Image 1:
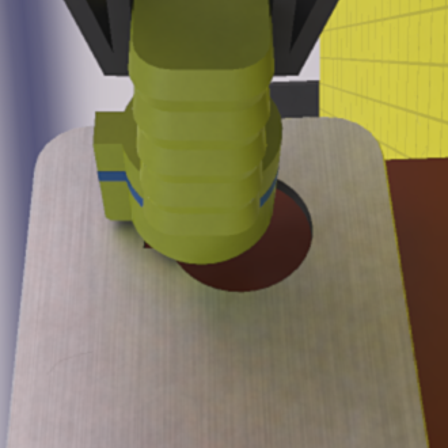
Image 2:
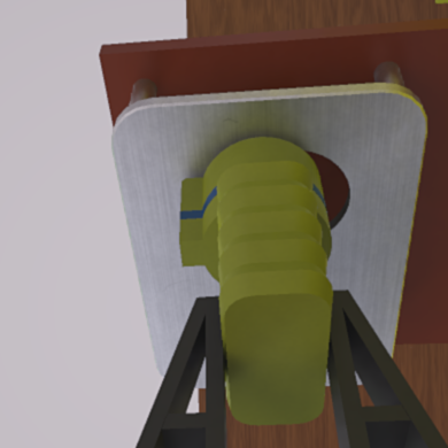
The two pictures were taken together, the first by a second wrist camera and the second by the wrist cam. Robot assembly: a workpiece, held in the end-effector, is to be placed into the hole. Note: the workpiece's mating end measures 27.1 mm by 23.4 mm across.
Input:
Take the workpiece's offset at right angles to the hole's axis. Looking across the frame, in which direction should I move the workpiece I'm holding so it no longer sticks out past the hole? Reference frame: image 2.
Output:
To the right.
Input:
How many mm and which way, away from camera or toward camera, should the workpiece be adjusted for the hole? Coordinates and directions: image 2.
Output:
4.4 mm away from the camera.
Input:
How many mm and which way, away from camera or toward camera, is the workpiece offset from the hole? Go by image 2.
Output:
4.4 mm toward the camera.
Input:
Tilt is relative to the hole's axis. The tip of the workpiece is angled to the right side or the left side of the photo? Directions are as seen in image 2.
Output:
It is angled to the left side.
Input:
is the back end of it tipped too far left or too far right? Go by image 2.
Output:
right
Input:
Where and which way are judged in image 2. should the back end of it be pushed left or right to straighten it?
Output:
left
